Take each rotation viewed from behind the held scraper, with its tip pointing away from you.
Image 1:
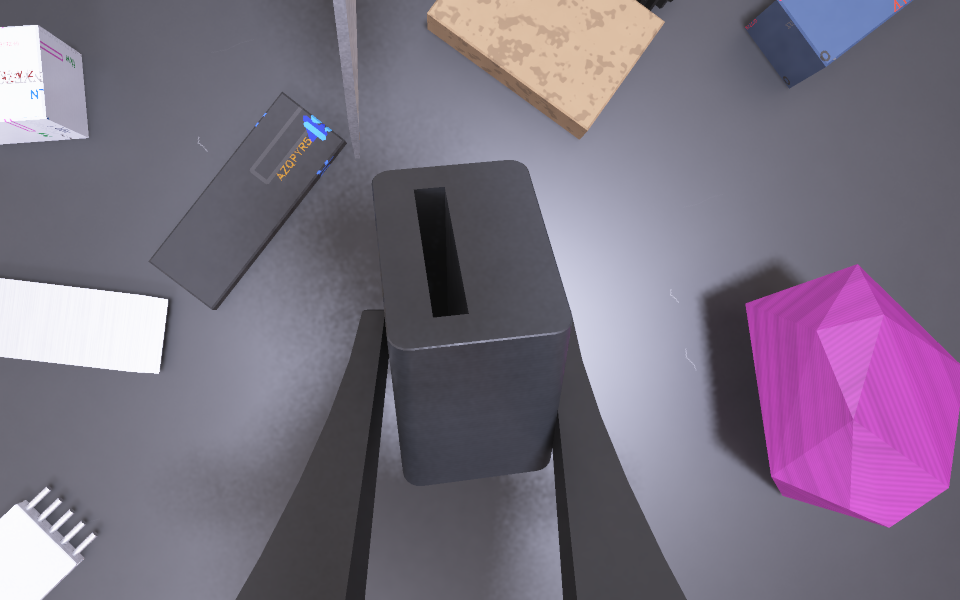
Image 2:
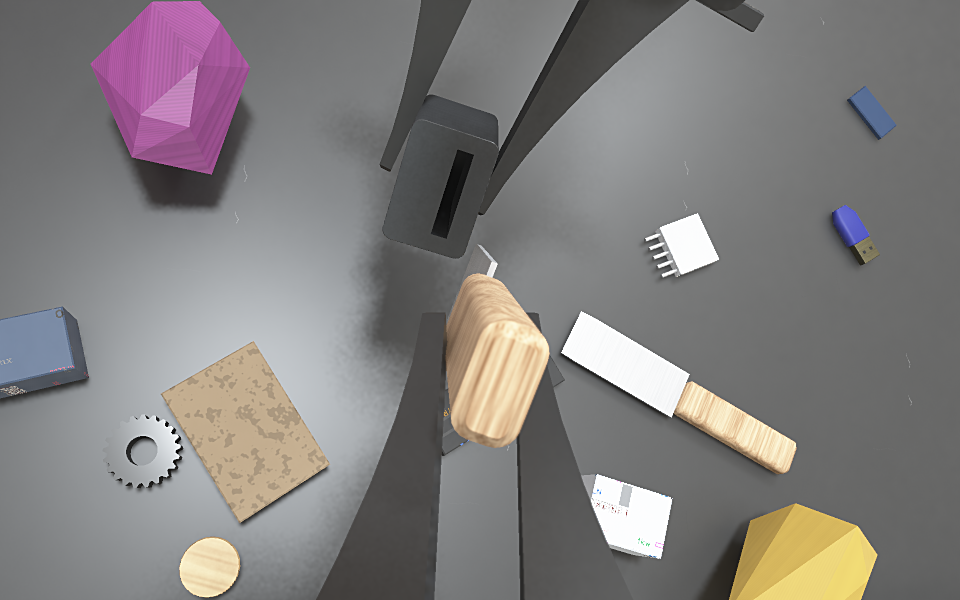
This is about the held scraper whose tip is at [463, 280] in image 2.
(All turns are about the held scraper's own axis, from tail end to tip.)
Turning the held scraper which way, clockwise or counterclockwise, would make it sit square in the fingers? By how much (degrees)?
21° counterclockwise
